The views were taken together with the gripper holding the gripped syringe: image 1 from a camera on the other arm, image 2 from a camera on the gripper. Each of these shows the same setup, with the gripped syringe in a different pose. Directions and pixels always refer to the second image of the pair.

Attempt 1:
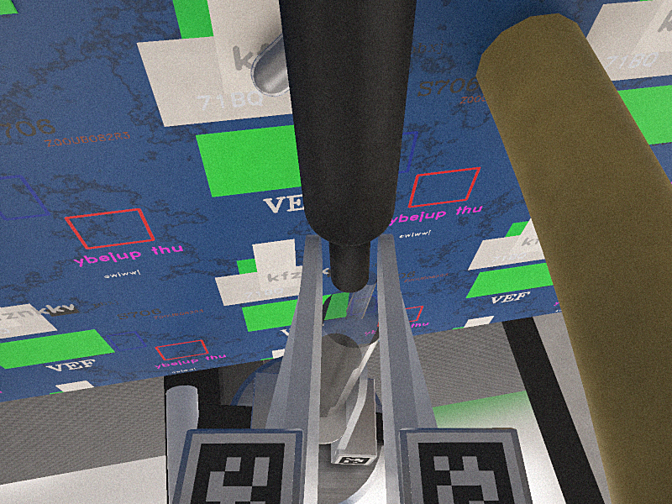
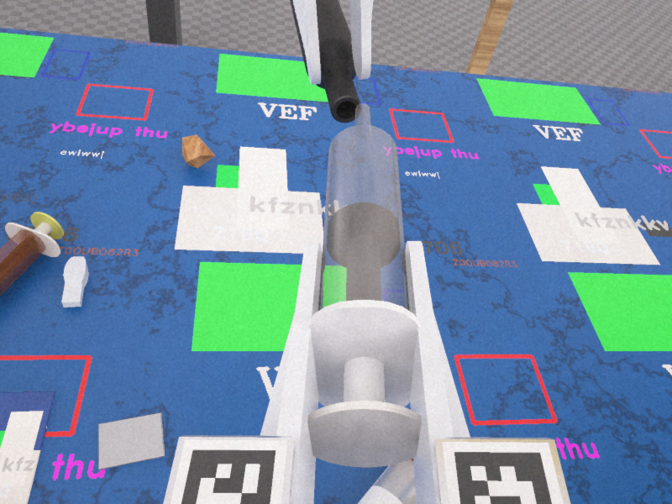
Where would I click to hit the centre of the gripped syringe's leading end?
(362, 109)

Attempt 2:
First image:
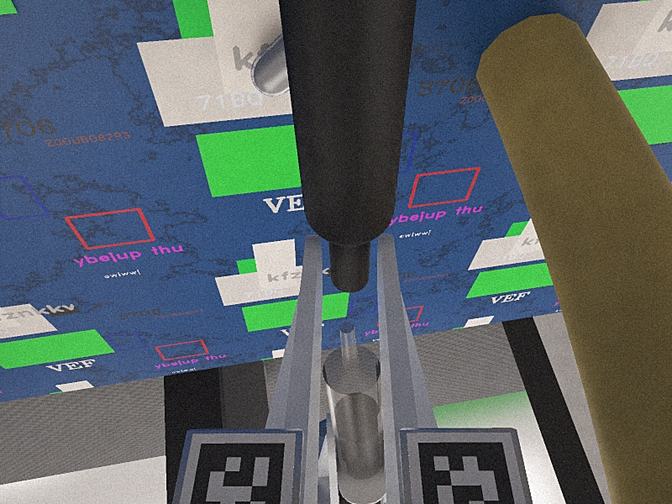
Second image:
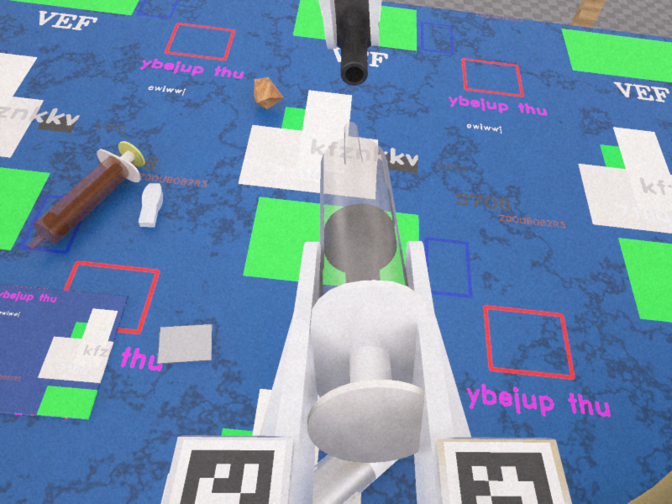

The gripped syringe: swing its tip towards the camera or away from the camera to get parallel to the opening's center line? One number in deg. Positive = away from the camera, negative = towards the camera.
-12

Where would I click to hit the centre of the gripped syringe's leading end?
(350, 128)

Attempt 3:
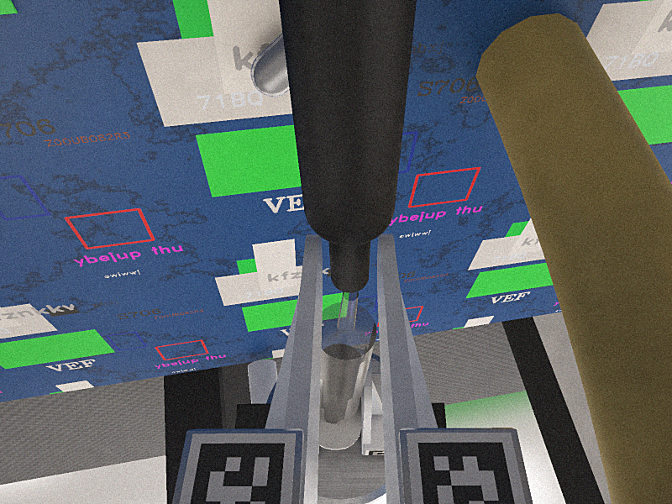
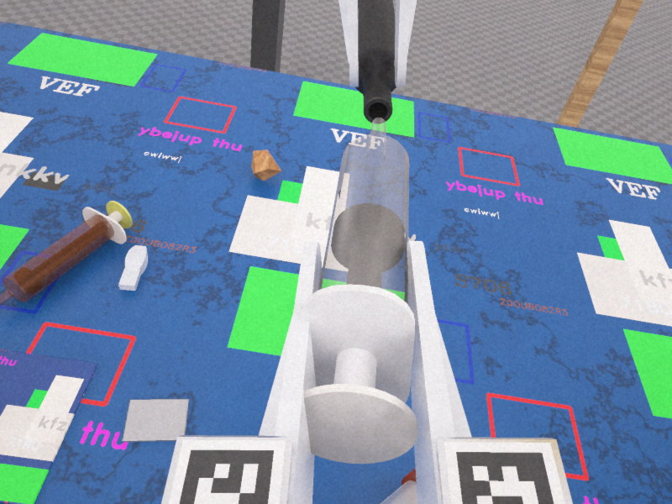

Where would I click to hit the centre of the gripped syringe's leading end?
(379, 123)

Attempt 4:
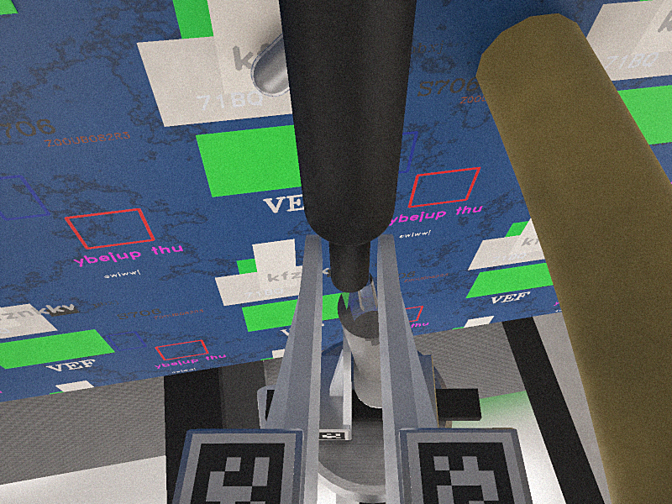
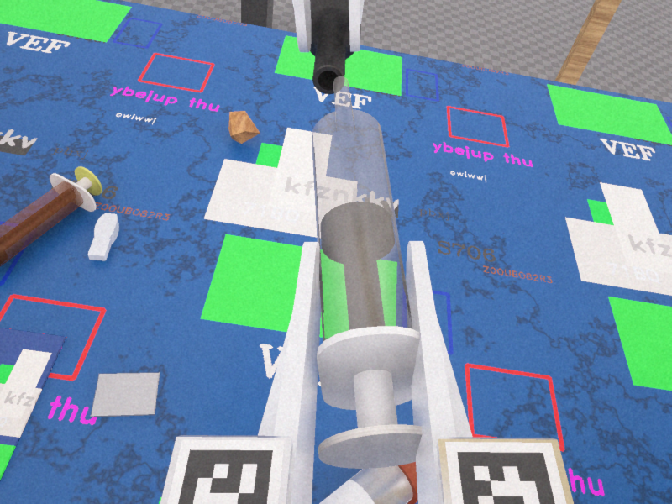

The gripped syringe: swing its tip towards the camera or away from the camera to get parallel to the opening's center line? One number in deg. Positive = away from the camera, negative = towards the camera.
+8

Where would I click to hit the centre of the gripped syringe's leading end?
(340, 82)
